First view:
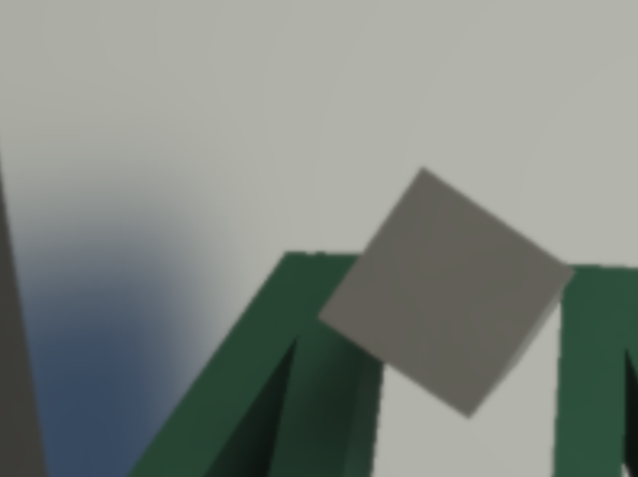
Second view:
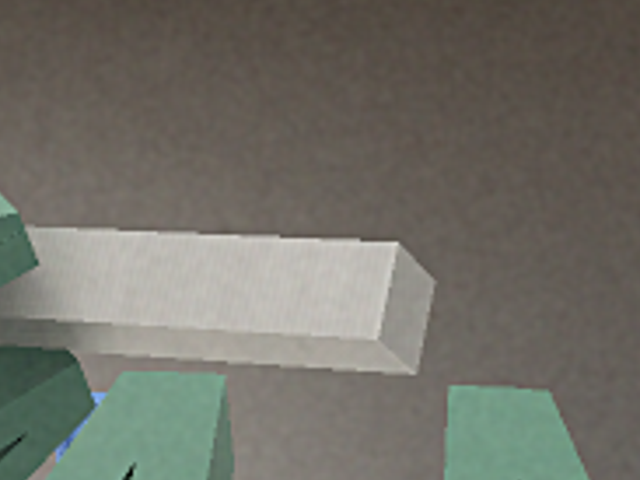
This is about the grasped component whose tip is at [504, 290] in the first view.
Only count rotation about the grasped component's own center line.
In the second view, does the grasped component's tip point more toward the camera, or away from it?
toward
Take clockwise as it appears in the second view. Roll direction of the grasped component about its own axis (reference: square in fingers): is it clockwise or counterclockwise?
counterclockwise
